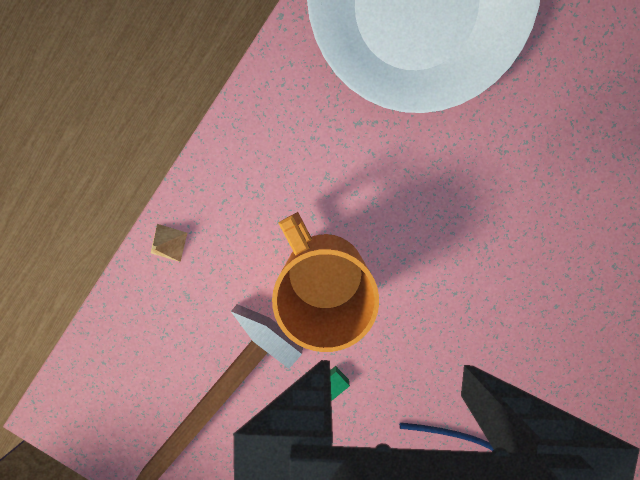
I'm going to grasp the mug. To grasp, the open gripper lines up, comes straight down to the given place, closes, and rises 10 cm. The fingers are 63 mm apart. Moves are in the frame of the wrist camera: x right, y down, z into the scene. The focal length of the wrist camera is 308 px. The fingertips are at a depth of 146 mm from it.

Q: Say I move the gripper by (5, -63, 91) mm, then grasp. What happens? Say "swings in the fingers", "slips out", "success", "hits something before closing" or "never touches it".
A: hits something before closing

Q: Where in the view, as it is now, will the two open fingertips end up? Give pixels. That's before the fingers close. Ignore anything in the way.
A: (332, 242) and (414, 245)

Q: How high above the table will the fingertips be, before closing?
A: 63 mm
